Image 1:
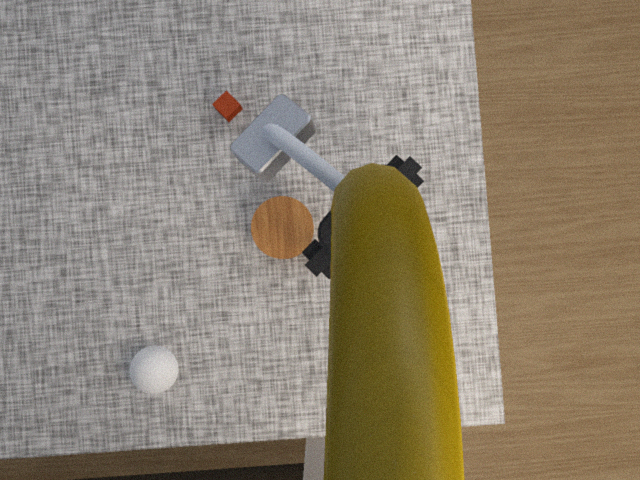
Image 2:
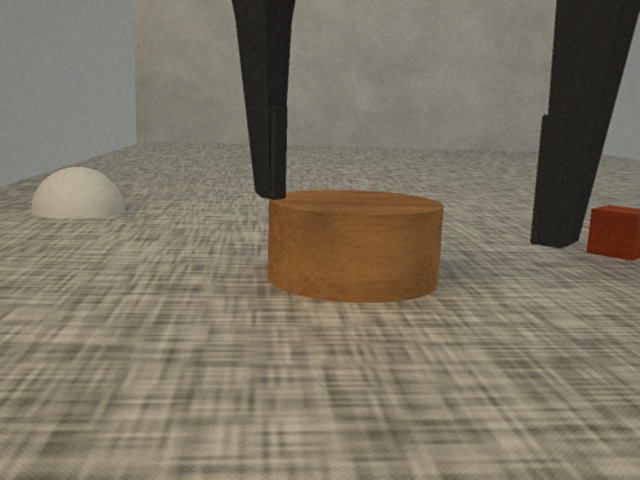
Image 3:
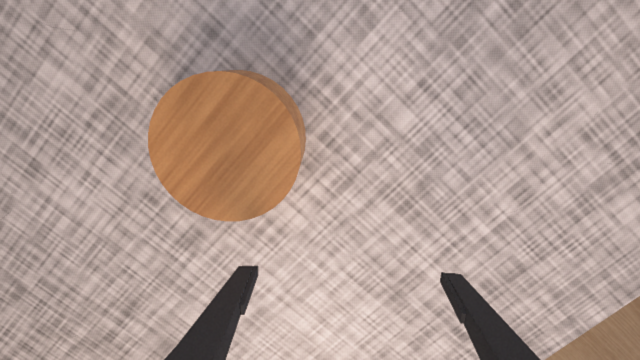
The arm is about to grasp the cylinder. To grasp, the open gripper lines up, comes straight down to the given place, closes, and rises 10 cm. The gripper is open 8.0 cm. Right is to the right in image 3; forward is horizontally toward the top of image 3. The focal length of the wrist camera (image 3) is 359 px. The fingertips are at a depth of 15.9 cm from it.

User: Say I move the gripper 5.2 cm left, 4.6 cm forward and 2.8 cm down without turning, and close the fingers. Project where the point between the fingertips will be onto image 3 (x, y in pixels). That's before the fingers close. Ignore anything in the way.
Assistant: [239, 154]

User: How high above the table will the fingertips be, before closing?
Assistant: 0.8 cm

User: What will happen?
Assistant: It's held firmly, and lifts cleanly.

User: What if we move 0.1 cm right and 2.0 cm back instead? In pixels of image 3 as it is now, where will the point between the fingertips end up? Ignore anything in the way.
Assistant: [349, 310]

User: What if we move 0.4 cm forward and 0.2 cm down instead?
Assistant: [348, 263]
